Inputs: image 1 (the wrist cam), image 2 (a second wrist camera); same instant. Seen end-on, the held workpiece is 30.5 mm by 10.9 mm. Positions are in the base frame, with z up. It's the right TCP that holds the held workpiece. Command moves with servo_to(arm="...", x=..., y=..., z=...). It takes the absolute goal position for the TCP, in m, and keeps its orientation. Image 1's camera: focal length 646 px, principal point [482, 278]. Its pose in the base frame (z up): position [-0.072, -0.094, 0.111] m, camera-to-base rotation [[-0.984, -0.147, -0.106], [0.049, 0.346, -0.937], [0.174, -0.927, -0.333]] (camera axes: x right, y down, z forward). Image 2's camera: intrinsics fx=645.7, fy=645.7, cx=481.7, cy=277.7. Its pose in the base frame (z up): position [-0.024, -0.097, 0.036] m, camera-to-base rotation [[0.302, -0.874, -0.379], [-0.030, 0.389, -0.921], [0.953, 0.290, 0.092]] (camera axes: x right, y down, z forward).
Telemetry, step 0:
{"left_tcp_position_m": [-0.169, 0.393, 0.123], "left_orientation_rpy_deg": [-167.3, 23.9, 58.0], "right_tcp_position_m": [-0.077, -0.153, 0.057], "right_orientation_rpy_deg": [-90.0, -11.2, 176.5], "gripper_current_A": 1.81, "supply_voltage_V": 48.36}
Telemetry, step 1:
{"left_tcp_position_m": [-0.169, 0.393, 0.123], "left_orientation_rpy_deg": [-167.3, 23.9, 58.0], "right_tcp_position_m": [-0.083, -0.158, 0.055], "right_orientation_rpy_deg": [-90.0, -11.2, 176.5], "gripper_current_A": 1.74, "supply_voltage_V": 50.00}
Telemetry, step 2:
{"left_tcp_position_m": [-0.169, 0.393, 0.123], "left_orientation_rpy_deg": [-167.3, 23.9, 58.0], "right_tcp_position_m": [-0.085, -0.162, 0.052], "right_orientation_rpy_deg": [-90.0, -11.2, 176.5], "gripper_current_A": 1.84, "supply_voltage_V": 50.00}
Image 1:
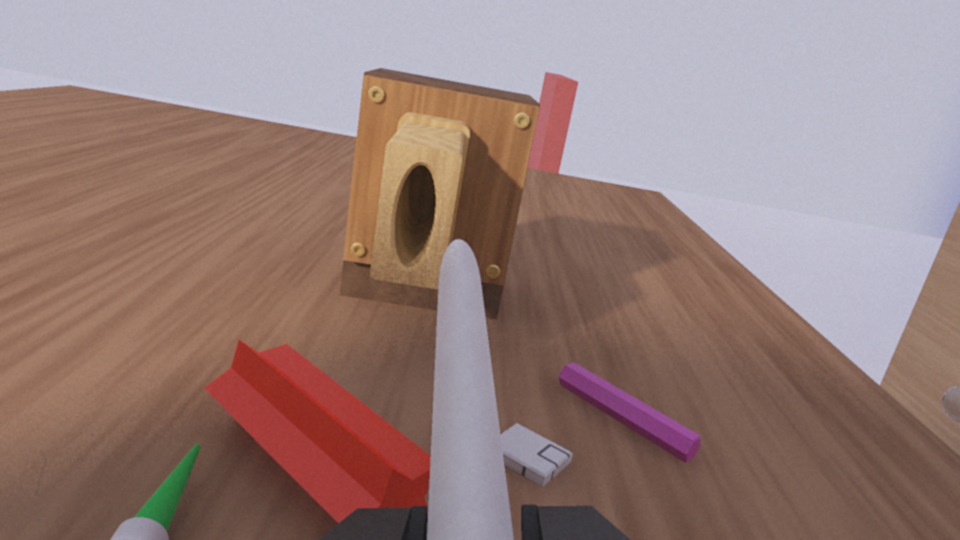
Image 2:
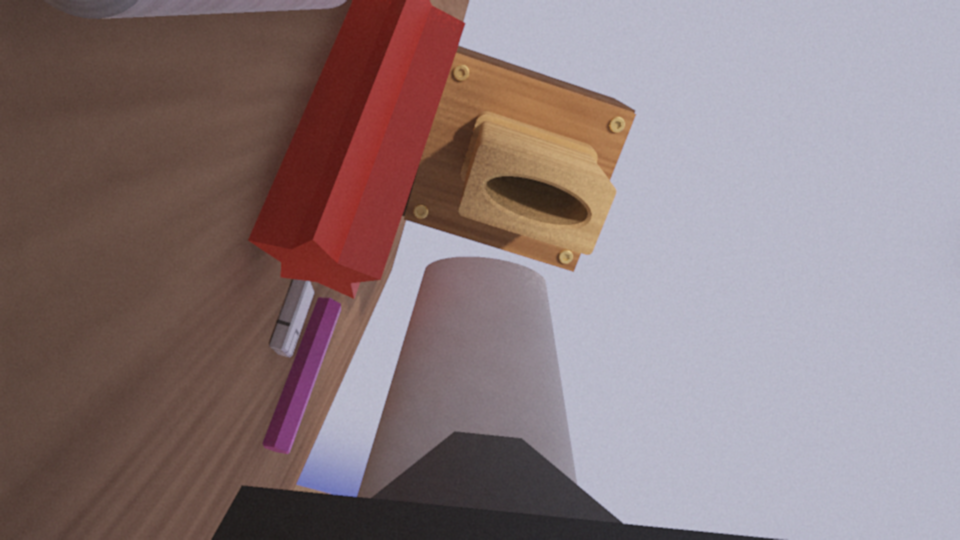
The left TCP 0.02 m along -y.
servo_to(arm="left", x=-0.169, y=0.373, z=0.123)
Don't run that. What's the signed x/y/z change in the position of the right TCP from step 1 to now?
[-0.002, -0.004, -0.003]
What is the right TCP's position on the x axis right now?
-0.085
